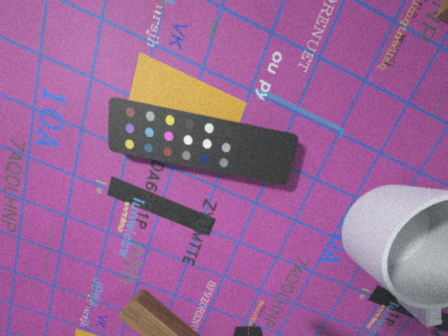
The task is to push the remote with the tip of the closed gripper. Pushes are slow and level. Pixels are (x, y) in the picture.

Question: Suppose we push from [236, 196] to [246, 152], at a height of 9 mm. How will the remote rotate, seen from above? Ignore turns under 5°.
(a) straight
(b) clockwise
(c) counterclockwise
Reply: c
